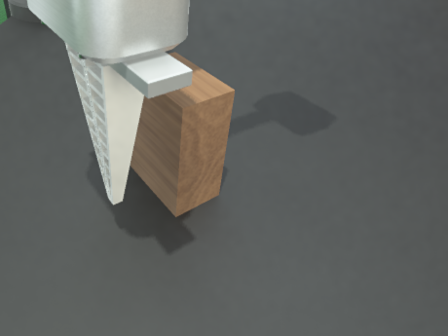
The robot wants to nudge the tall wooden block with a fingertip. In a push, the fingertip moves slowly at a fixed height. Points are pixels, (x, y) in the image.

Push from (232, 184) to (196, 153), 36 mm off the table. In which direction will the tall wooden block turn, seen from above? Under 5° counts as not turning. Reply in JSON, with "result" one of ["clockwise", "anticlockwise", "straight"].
{"result": "straight"}
